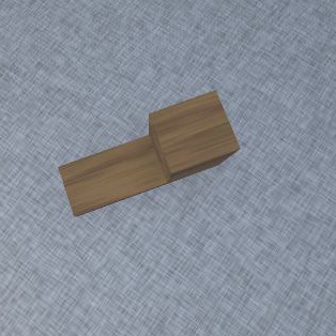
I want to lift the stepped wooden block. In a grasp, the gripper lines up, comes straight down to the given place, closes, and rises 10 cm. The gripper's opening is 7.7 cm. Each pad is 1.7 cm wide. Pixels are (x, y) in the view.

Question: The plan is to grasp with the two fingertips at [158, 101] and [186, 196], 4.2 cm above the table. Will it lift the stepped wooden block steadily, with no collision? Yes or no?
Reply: Yes
